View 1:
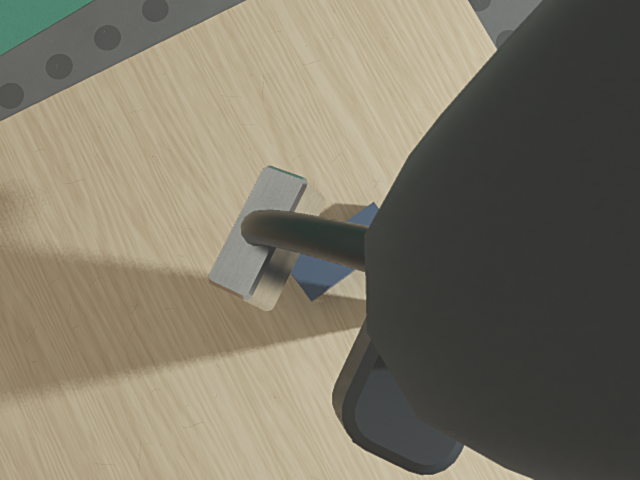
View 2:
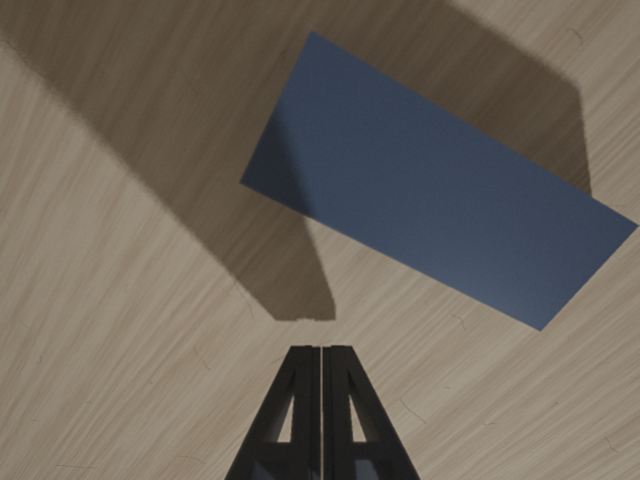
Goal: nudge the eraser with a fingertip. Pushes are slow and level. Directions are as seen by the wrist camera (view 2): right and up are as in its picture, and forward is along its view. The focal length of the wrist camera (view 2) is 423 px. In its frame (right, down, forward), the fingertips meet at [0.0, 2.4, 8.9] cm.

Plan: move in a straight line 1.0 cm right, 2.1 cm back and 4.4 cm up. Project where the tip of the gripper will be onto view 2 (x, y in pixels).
[383, 111]

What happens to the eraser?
It slides, and turns clockwise by about 35° (seen from above).
